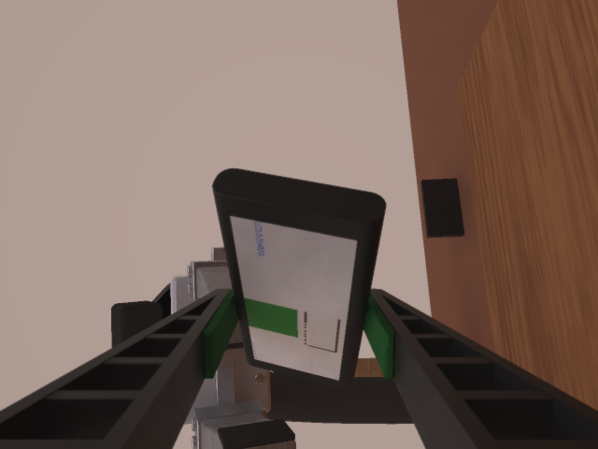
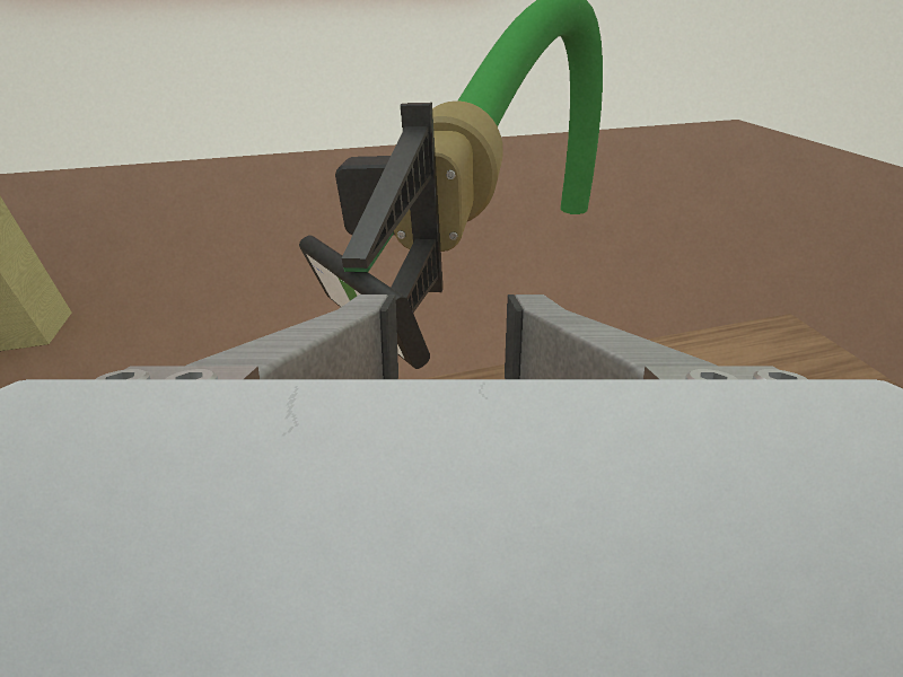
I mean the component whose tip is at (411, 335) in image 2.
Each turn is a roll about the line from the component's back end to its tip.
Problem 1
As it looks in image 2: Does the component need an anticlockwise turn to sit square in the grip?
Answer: No
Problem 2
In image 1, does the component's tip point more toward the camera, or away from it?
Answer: Away
